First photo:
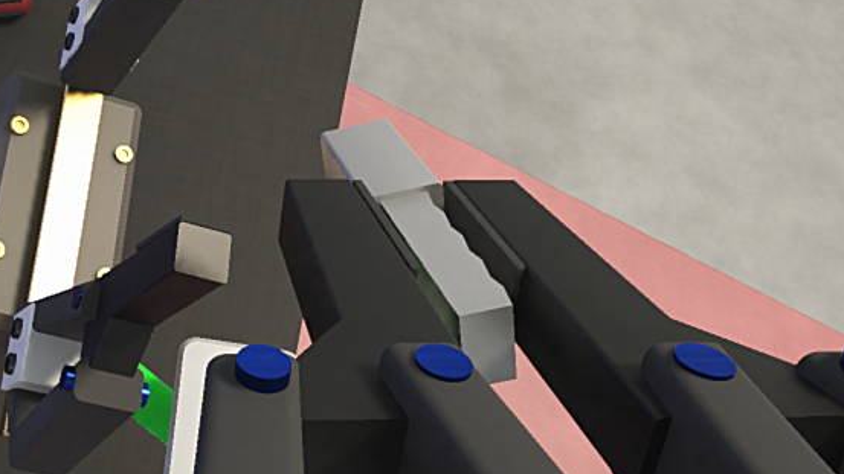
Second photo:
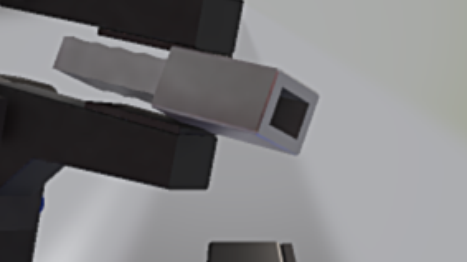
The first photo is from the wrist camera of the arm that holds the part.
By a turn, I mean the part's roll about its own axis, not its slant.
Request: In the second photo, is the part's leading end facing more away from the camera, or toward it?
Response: Toward

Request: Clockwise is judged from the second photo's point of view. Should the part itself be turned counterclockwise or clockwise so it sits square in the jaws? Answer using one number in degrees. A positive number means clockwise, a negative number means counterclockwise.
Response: -14

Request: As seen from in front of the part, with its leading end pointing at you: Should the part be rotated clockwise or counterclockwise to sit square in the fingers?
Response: Counterclockwise

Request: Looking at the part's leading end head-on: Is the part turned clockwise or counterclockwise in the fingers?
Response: Clockwise
